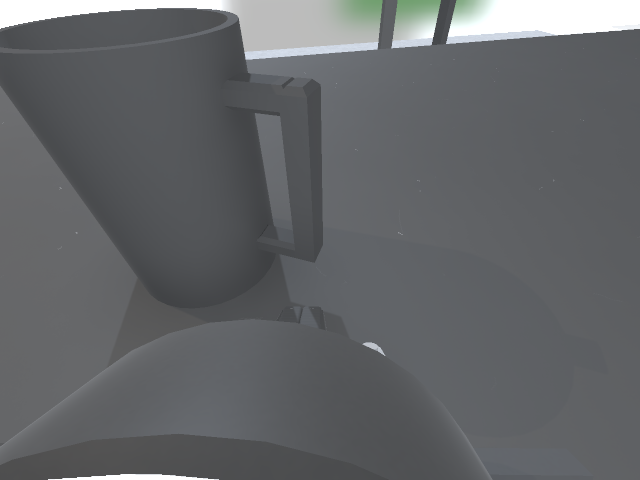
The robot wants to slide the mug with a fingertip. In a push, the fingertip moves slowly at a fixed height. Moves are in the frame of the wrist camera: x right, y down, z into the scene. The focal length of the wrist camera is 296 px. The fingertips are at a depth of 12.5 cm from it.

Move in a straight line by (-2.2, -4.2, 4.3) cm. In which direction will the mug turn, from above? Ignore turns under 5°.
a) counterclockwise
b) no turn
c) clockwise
a

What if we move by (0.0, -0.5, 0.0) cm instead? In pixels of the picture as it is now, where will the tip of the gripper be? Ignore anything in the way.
(302, 312)

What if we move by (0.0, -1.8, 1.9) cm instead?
(305, 275)

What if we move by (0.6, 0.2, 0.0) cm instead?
(318, 329)

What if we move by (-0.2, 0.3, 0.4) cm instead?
(298, 328)
